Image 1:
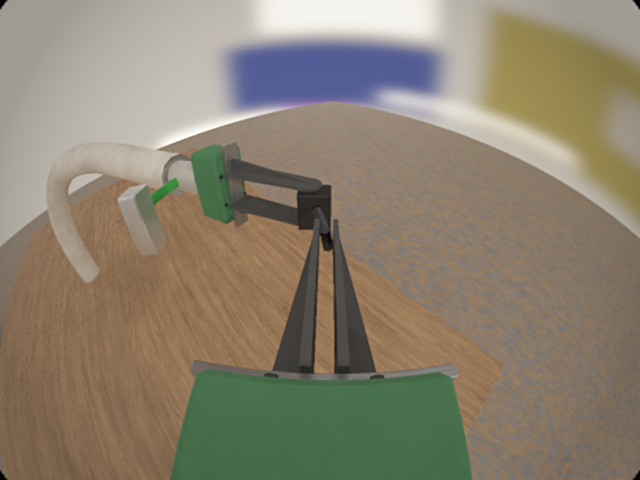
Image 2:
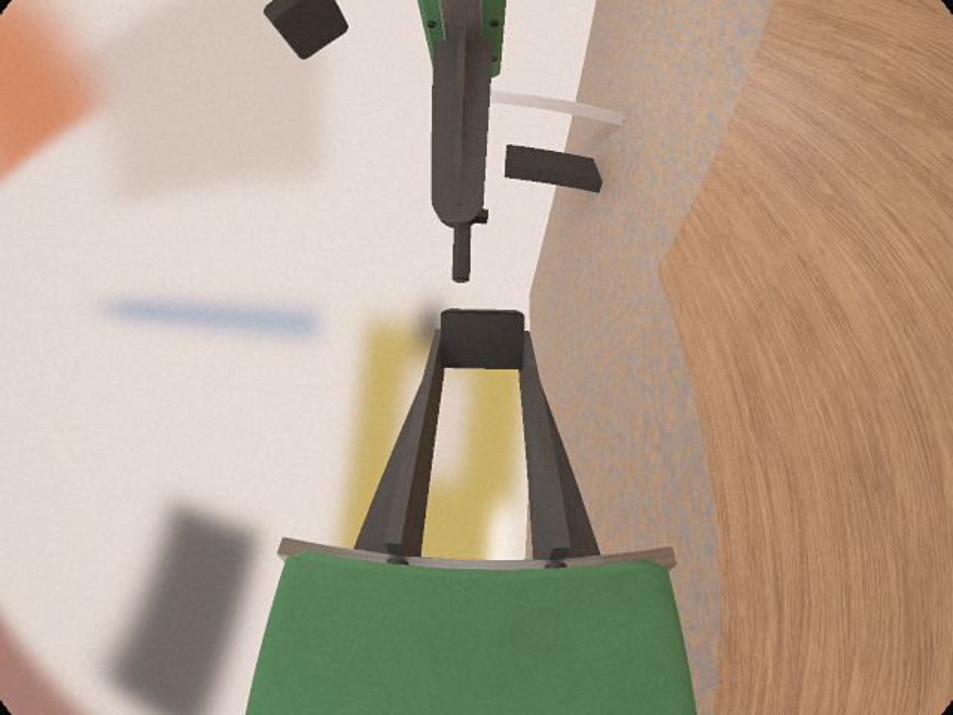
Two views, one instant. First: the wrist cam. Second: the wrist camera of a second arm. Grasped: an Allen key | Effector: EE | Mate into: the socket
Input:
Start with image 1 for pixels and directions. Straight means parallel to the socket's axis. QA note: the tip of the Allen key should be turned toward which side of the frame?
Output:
Right
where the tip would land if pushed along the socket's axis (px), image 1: [317, 203]
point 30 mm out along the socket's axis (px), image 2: [476, 243]
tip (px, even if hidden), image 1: [316, 211]
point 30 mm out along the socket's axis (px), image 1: [315, 230]
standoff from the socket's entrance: 12.8 mm
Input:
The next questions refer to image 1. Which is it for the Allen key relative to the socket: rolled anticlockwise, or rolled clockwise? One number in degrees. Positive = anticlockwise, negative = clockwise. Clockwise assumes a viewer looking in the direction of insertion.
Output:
9
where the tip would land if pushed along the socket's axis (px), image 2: [460, 309]
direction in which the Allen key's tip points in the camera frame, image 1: [-0.19, -0.58, 0.80]
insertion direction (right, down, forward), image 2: [-0.02, 0.99, 0.16]
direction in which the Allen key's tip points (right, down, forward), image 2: [-0.02, 1.00, -0.05]
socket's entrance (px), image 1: [316, 210]
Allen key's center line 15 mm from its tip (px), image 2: [461, 249]
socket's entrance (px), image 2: [475, 309]
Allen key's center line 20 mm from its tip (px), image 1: [321, 224]
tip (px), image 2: [460, 281]
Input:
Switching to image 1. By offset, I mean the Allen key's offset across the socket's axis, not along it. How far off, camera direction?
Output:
6.7 mm too close to the camera.
